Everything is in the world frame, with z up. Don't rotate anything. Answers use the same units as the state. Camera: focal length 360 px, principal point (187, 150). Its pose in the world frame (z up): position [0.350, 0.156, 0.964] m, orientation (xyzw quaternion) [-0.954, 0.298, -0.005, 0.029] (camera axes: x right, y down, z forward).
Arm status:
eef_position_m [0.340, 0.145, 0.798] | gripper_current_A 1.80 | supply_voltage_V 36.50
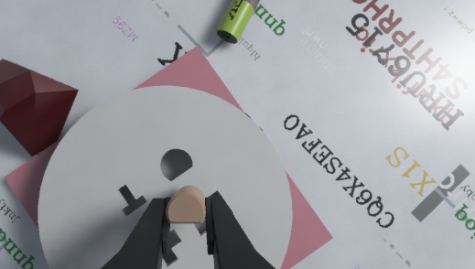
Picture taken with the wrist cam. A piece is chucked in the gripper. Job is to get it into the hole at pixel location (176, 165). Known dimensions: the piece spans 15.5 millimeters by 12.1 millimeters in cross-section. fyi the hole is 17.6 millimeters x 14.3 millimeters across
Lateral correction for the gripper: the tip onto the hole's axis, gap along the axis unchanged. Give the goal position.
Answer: [0.344, 0.164, 0.798]
